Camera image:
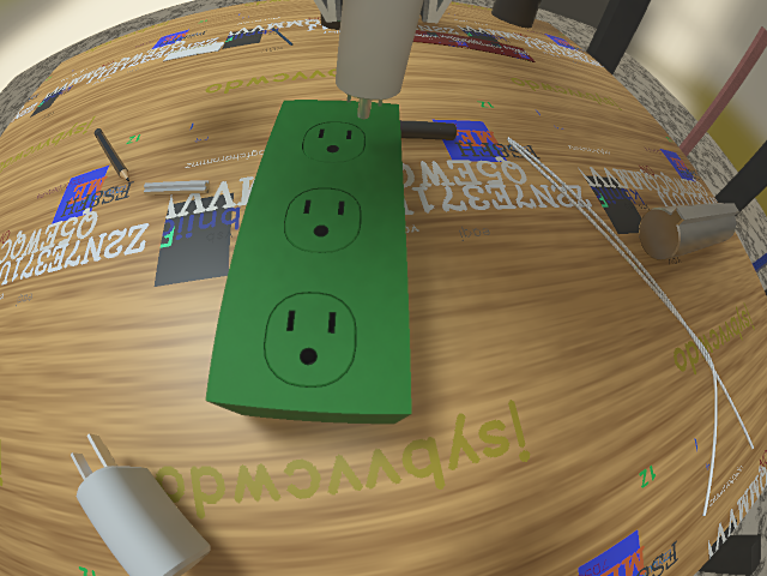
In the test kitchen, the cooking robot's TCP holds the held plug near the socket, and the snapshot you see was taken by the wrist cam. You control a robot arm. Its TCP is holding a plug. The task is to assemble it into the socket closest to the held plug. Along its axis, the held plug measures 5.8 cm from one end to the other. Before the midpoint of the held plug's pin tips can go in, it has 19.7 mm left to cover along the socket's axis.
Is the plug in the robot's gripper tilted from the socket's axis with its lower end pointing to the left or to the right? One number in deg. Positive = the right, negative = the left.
-3
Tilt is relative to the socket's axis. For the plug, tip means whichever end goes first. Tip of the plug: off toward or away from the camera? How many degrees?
Away, 4°
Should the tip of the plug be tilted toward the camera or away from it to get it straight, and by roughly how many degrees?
Toward the camera, 4°
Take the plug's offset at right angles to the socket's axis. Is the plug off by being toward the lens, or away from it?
Toward the lens, 2.4 mm.
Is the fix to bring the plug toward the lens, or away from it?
Away from the lens, 2.4 mm.
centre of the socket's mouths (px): (334, 140)
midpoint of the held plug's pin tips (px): (363, 107)
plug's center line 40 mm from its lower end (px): (378, 19)
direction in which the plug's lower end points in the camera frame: [-0.16, 0.39, 0.91]
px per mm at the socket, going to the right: 2.2
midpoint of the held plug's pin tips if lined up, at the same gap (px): (334, 104)
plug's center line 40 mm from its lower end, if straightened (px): (371, 15)
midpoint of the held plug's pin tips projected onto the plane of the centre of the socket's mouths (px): (361, 144)
